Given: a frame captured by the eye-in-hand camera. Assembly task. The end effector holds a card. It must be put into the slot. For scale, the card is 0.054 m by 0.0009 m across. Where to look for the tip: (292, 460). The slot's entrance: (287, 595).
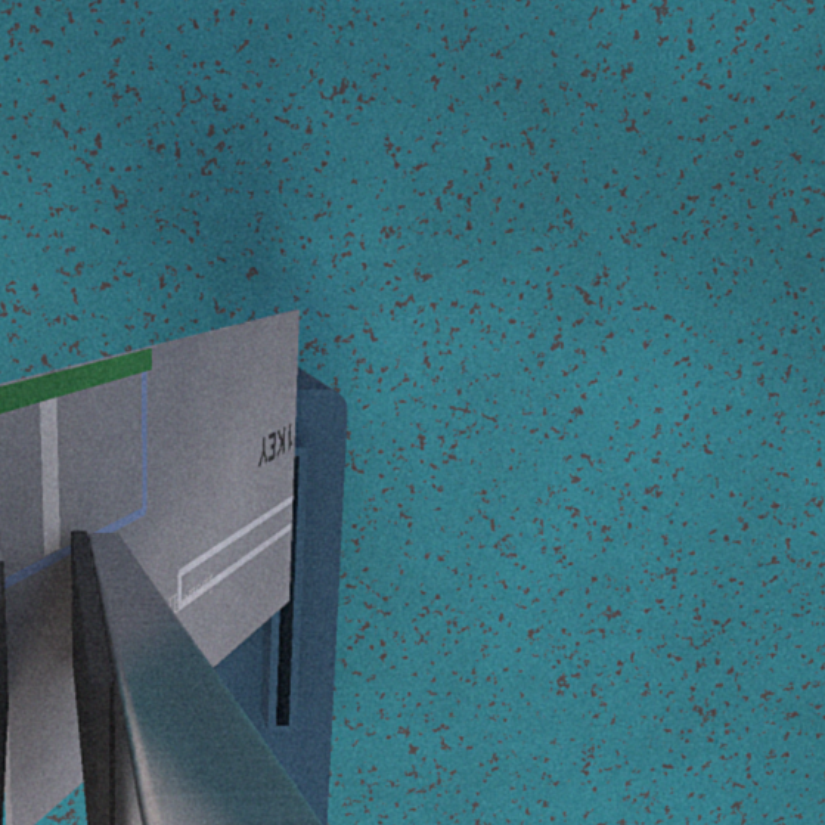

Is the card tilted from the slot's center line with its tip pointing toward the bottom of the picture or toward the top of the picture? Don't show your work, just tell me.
Up
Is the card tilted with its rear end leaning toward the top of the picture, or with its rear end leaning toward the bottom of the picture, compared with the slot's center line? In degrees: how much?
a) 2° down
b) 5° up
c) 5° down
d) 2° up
a
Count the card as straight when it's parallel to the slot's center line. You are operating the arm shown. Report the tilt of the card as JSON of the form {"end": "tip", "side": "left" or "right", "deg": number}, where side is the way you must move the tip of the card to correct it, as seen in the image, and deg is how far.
{"end": "tip", "side": "left", "deg": 33}
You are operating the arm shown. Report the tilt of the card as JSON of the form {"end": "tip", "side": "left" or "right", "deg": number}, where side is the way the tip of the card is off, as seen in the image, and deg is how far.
{"end": "tip", "side": "right", "deg": 33}
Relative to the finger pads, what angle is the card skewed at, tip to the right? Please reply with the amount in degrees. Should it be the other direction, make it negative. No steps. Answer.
36
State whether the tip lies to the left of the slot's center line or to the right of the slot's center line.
Left
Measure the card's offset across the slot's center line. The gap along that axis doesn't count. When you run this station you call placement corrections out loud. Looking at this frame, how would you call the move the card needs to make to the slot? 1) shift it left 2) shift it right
2
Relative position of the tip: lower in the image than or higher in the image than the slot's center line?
Higher
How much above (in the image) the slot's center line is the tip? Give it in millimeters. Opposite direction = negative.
29
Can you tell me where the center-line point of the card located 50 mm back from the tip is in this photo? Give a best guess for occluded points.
(158, 537)
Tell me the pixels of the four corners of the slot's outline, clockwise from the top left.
(285, 455), (299, 455), (289, 725), (275, 726)
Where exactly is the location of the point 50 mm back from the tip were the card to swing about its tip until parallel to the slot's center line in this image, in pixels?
(368, 545)
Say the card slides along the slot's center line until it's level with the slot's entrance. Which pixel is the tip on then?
(283, 450)
